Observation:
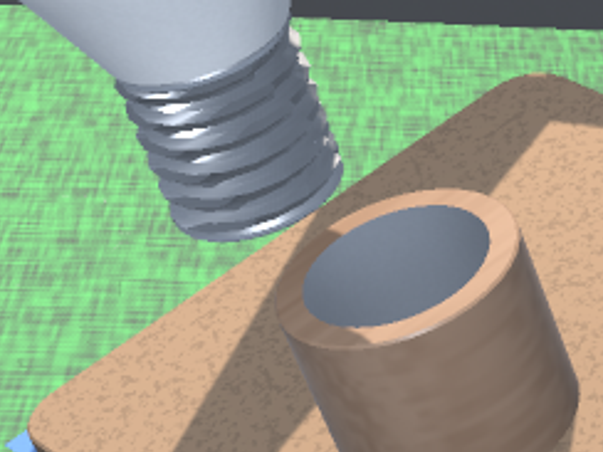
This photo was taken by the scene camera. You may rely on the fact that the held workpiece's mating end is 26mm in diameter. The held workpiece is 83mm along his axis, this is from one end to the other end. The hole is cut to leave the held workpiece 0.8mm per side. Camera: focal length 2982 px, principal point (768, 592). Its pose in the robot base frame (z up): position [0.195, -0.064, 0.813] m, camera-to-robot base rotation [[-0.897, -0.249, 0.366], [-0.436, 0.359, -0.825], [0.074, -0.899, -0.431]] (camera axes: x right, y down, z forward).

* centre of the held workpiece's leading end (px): (259, 194)
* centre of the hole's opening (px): (395, 265)
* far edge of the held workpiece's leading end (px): (245, 158)
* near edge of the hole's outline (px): (418, 314)
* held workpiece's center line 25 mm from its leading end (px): (199, 39)
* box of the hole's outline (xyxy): [302, 205, 490, 327]
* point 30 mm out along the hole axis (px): (320, 86)
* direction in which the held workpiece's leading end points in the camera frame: [0.22, 0.75, 0.62]
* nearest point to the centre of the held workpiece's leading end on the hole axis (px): (372, 208)
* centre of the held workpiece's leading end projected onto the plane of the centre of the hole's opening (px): (284, 249)
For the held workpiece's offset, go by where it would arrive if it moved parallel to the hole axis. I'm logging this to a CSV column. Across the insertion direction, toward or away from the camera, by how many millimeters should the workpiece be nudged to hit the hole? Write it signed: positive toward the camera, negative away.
15
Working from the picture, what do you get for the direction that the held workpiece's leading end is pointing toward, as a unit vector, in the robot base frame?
[-0.16, -0.34, -0.93]
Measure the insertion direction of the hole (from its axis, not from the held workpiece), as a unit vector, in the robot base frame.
[-0.17, -0.38, -0.91]
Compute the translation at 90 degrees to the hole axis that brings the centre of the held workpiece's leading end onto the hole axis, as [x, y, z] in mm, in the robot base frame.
[-20.0, 2.3, 2.8]
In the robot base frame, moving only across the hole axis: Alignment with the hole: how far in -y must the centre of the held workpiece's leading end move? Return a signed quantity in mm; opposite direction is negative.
-2
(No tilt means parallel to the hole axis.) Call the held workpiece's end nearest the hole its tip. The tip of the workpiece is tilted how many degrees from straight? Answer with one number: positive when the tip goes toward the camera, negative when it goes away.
+1.8°
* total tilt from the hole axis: 3.1°
